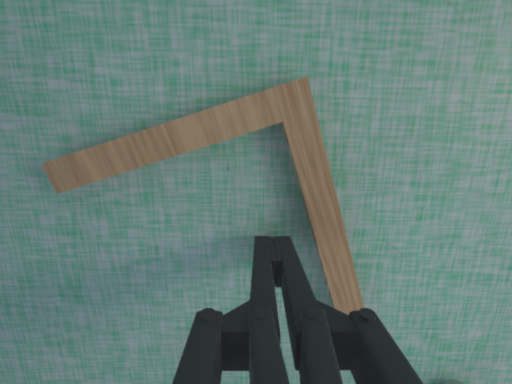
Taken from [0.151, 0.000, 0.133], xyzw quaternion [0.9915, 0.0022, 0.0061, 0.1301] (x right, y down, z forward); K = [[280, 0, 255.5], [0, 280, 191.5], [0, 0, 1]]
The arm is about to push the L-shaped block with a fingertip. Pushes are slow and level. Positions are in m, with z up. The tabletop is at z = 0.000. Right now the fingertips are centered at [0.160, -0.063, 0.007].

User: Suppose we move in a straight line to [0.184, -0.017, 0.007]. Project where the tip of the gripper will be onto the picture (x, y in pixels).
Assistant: [325, 155]

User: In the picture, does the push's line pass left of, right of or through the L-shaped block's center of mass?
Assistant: Right of it

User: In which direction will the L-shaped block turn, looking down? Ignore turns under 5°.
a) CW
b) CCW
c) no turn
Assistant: b
